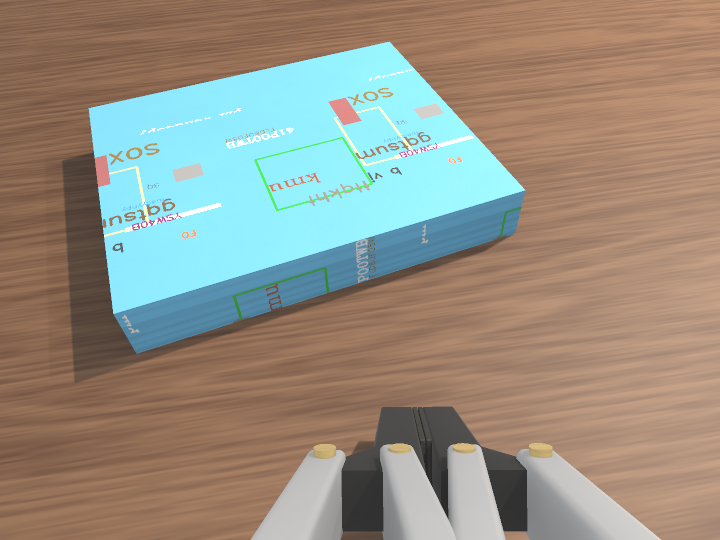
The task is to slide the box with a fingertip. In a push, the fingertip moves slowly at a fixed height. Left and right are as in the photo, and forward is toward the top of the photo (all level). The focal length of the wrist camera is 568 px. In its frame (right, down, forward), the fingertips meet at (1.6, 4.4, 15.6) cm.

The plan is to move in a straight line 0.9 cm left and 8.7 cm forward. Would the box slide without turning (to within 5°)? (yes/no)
no
